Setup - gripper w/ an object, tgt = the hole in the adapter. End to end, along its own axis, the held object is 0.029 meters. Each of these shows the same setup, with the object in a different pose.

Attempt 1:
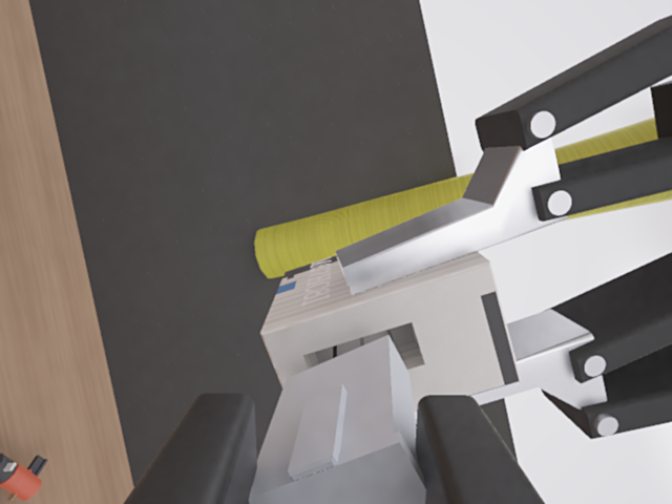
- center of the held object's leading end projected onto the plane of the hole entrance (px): (346, 365)
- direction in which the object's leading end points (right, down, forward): [0.09, -0.27, 0.96]

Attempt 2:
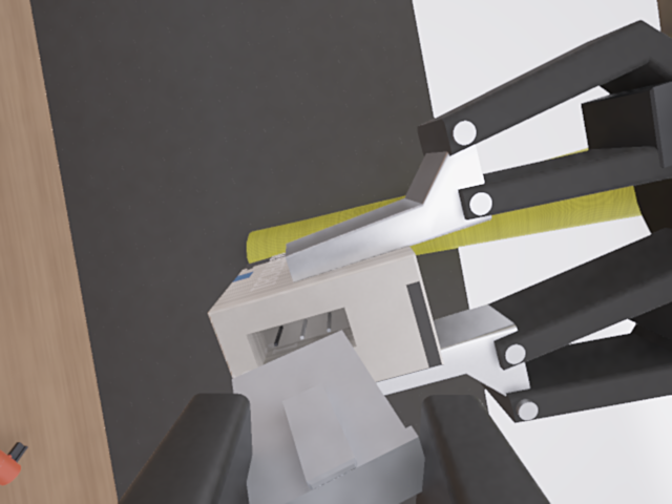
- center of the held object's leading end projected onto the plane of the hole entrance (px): (301, 340)
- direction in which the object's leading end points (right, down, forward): [-0.29, -0.31, 0.90]

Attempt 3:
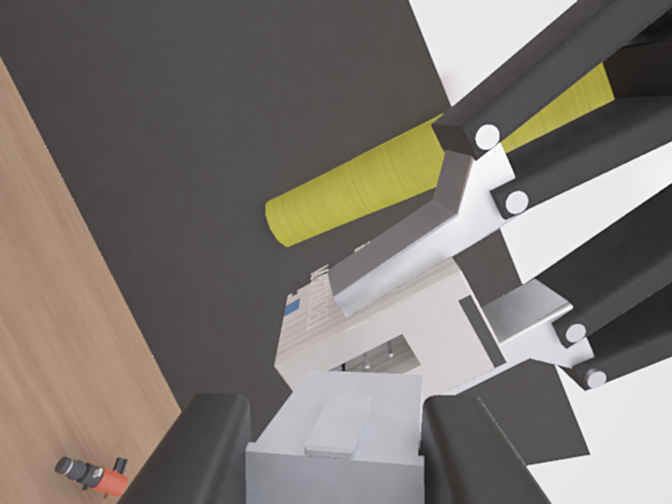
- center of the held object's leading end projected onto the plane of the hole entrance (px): (360, 351)
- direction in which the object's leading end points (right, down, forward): [0.21, -0.10, 0.97]

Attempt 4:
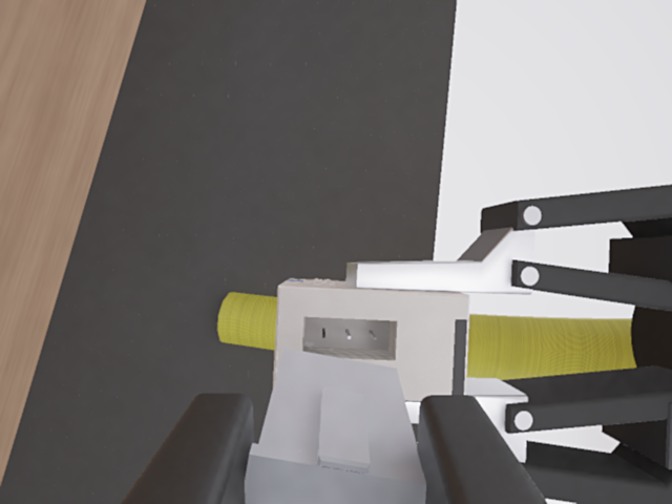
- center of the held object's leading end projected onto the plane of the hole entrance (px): (333, 354)
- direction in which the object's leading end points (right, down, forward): [0.00, -0.24, 0.97]

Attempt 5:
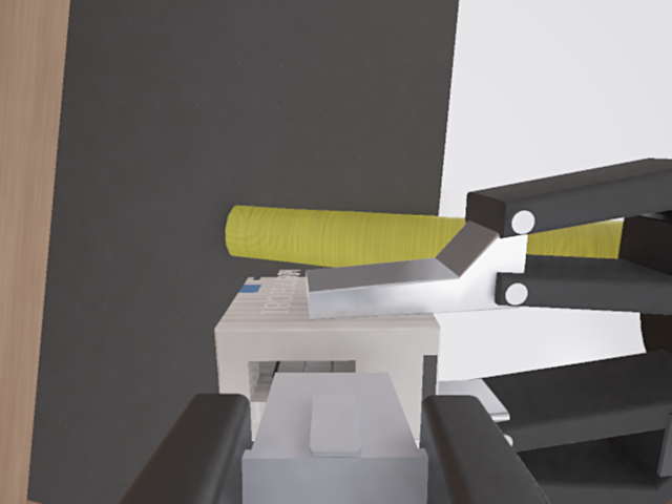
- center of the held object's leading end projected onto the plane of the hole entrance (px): (332, 375)
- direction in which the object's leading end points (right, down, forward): [-0.02, -0.09, 1.00]
